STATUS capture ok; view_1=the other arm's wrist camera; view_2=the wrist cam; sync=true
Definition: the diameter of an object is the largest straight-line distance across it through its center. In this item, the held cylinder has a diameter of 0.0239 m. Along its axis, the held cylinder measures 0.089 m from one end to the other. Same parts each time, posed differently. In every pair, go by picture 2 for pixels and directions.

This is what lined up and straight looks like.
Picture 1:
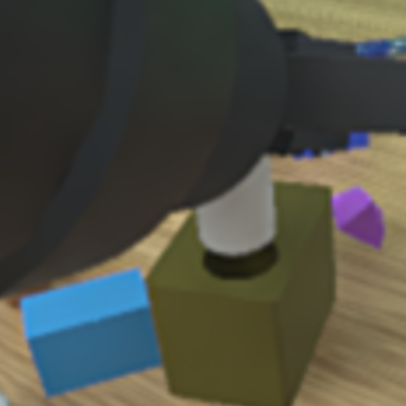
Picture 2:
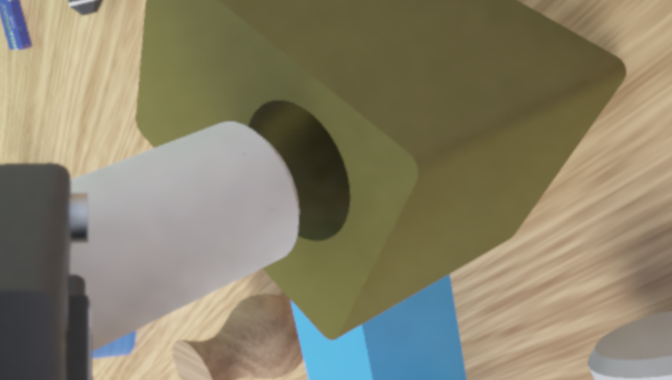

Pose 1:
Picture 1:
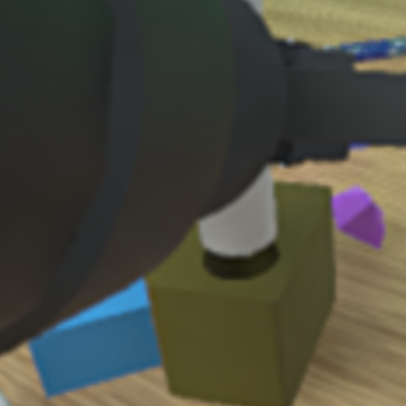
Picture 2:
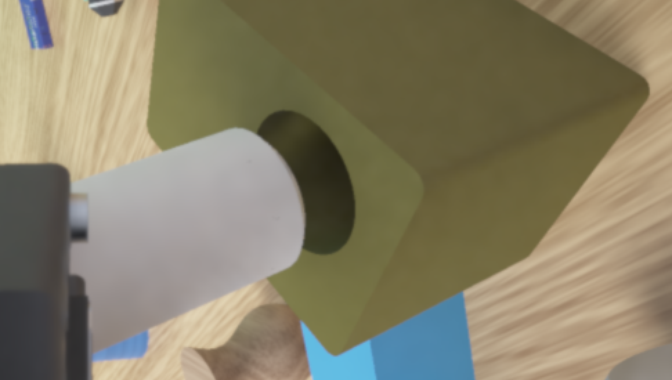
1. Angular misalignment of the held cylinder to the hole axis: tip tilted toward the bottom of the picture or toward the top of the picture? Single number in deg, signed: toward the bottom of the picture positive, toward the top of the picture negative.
0

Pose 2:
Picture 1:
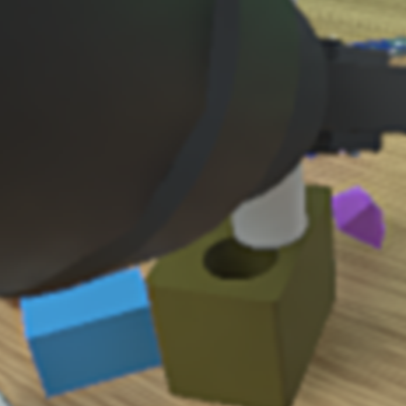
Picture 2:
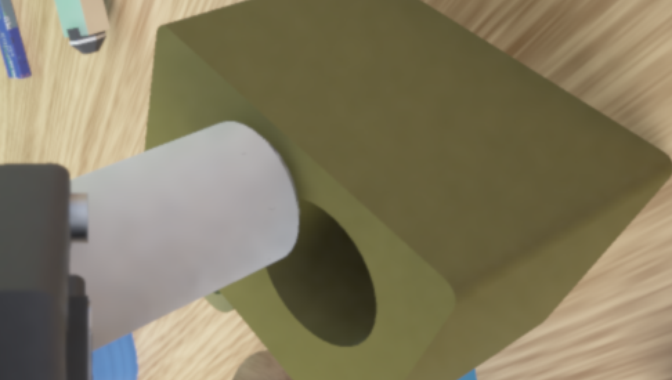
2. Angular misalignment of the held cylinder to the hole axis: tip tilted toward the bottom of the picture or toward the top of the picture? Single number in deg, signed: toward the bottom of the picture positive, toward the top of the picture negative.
0
